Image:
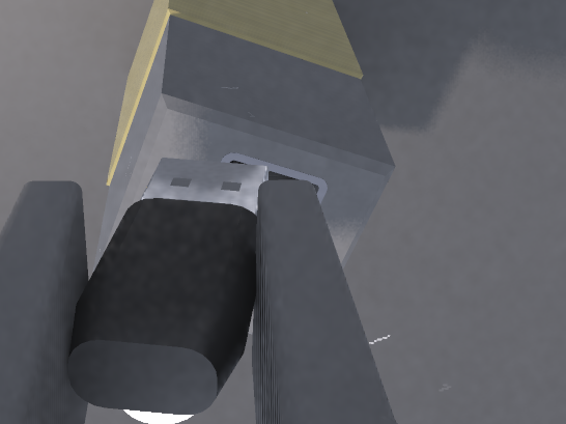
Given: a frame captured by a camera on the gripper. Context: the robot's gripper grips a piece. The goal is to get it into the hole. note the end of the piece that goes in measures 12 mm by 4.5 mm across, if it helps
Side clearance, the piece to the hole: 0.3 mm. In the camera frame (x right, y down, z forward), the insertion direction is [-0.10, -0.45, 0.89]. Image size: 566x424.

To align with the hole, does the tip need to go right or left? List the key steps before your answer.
Tip at (214, 178), hole at (269, 188)
Gap along the axis ≈ 13.4 mm
Pushed straight in, it lands at (213, 124)
Its miss has a component of 50.3 px left
Scale that way ≈ 7.81 px/mm
Offset = 50.3 / 7.81 = 6.4 mm
Answer: Right
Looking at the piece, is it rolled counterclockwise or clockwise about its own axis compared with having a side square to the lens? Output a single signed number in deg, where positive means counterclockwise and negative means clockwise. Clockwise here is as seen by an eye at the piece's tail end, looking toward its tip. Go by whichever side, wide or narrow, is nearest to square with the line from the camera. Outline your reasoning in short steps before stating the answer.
Across its tip, its midline runs from (161, 174) to (268, 183)
Square to the camera, that would run from (163, 160) to (265, 196)
So it's rolled about 17° counterclockwise
Answer: +17
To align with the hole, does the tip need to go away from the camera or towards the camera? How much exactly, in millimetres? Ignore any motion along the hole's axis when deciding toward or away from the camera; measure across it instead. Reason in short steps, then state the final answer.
Tip at (214, 178), hole at (269, 188)
Gap along the axis ≈ 13.4 mm
Pushed straight in, it lands at (213, 124)
Its miss has a component of 68.5 px towards the camera
Scale that way ≈ 6.79 px/mm
Offset = 68.5 / 6.79 = 10.1 mm
Answer: Away, 10.1 mm
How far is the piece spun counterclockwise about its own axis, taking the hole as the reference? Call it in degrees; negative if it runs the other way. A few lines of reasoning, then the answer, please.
Across its tip, its midline runs from (161, 174) to (268, 183)
Matched to the hole, that would run from (164, 159) to (264, 198)
So it's rolled about 19° counterclockwise
Answer: +19
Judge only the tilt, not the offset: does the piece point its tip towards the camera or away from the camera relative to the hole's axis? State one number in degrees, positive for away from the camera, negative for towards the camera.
+4
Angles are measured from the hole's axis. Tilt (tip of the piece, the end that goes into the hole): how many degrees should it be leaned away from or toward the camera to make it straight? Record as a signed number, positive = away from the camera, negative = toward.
-4°
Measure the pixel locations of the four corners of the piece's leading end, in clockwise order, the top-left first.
(161, 156), (269, 165), (267, 201), (161, 192)
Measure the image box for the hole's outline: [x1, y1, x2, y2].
[217, 159, 320, 216]
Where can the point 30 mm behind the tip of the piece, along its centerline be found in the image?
(152, 351)
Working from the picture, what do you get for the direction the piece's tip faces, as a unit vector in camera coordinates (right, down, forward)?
[0.08, -0.39, 0.92]
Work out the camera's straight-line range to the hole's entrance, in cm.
11.1 cm
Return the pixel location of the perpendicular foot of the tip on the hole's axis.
(277, 247)
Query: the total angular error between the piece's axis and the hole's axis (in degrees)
11°
